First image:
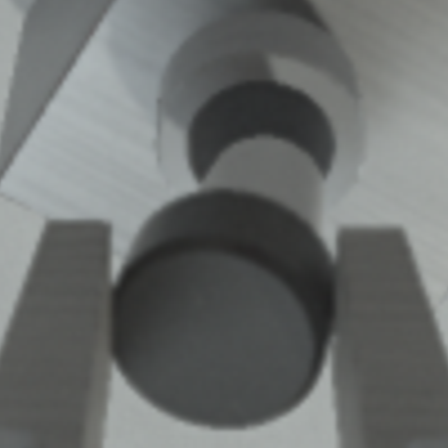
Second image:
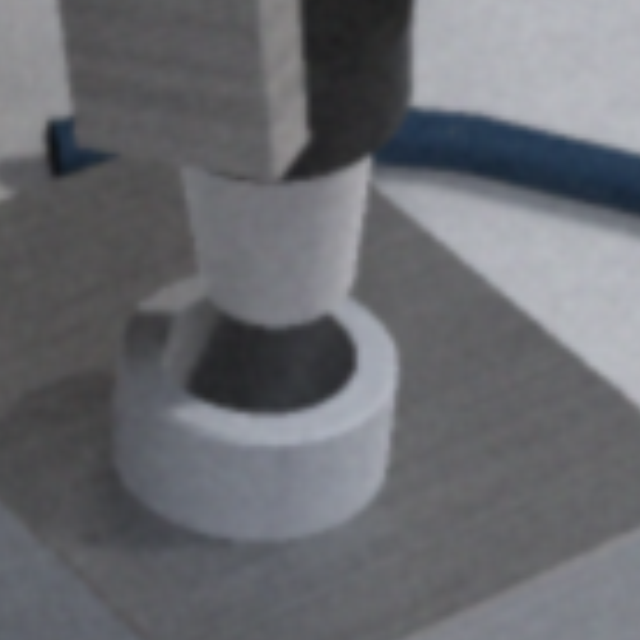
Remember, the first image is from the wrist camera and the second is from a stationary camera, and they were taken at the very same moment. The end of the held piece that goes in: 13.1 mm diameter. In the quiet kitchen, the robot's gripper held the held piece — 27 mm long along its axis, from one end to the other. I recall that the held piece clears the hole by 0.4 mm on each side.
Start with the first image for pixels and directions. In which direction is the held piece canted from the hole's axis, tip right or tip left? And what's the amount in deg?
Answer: right, 10 degrees
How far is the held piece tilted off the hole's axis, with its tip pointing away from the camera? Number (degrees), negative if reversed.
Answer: 1
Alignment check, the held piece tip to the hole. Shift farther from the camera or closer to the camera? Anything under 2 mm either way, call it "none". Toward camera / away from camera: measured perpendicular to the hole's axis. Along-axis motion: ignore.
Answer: none
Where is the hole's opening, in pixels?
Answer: (260, 147)
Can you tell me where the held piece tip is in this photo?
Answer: (267, 189)
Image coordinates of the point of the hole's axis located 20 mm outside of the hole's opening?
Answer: (262, 256)
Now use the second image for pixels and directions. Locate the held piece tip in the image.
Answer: (277, 270)
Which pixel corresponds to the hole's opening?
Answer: (258, 351)
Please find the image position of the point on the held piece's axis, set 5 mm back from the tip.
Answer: (276, 219)
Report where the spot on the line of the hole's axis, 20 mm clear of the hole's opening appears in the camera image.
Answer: (279, 118)
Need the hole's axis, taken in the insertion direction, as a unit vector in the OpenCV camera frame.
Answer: [-0.12, 0.78, 0.61]
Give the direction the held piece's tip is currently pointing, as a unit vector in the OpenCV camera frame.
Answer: [-0.04, 0.68, 0.73]
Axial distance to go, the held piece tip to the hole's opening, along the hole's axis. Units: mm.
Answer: 7.0 mm
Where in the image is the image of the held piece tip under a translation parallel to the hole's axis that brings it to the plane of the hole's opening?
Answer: (269, 349)
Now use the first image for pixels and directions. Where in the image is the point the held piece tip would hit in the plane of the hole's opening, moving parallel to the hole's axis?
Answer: (266, 153)
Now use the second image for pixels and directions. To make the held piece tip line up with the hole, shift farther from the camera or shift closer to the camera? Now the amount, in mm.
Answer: closer, 0.3 mm
